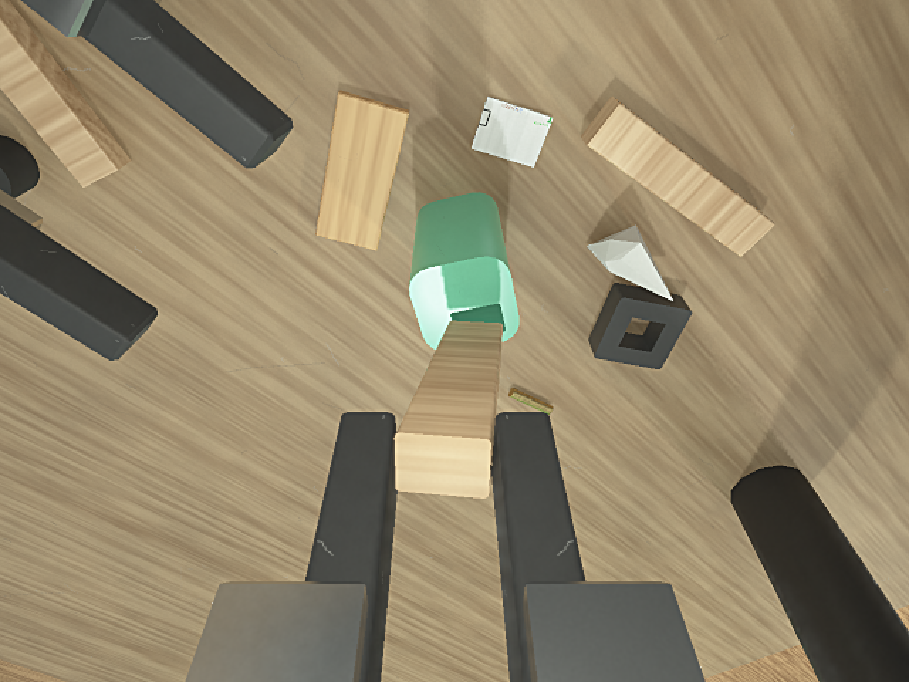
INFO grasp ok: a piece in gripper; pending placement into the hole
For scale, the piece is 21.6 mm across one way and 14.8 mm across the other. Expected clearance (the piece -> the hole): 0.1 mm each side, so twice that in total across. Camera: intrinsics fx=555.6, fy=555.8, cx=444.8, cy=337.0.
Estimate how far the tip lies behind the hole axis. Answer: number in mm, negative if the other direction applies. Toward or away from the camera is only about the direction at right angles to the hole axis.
-3.5

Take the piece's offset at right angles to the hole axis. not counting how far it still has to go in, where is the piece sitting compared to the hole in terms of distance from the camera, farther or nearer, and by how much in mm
nearer, 3.5 mm

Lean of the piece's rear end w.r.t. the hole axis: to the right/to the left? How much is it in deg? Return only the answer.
Left, 5 degrees

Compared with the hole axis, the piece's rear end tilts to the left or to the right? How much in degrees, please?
Left, 5 degrees

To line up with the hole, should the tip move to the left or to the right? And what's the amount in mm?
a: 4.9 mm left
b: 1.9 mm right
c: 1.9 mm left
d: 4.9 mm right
b

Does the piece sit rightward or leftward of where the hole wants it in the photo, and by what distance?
Leftward, 1.9 mm

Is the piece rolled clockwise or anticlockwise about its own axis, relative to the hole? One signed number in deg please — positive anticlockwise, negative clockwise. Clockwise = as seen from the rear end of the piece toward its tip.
-13

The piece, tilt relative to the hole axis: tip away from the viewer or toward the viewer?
Away

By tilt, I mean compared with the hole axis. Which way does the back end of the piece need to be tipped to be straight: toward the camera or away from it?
The back end needs to be tipped away from the camera.
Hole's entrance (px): x=478, y=322
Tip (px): x=475, y=339
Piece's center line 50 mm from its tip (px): x=463, y=382
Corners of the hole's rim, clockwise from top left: x=449, y=313, x=500, y=303, x=506, y=331, x=457, y=341
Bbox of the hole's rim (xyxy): [449, 303, 506, 341]
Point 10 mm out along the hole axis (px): x=479, y=335
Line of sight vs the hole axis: 34 degrees
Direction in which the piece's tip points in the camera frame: [0.12, -0.27, 0.95]
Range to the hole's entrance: 24.0 cm
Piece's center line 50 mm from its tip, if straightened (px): x=481, y=427
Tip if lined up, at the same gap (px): x=480, y=346
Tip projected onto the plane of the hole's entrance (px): x=473, y=316
